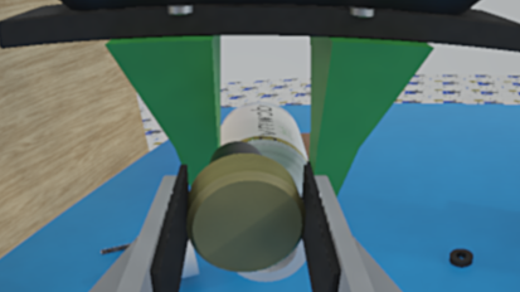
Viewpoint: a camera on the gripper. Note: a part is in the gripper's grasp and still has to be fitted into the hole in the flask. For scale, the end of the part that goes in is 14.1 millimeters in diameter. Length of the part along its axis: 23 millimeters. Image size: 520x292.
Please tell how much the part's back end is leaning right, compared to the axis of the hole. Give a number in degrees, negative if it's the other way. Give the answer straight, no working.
5
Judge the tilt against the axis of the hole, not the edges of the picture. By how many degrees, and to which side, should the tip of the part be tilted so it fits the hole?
5° to the right
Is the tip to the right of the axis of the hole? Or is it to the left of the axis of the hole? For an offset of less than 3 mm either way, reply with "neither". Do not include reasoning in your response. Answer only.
left
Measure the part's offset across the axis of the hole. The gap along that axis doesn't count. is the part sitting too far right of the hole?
no
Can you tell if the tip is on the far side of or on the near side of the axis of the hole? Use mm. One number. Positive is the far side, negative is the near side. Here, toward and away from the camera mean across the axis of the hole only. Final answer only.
-21.9
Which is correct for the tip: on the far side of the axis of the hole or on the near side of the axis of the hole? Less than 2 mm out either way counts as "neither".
near side
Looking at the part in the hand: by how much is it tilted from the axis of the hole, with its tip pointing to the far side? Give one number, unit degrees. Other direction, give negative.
-1
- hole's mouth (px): x=266, y=248
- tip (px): x=236, y=166
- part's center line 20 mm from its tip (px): x=245, y=218
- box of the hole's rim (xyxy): [235, 222, 297, 272]
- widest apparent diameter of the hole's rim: 62 px
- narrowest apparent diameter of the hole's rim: 50 px
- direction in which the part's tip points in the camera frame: [-0.09, -0.46, 0.88]
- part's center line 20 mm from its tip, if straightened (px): x=234, y=217
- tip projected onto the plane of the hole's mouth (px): x=236, y=162
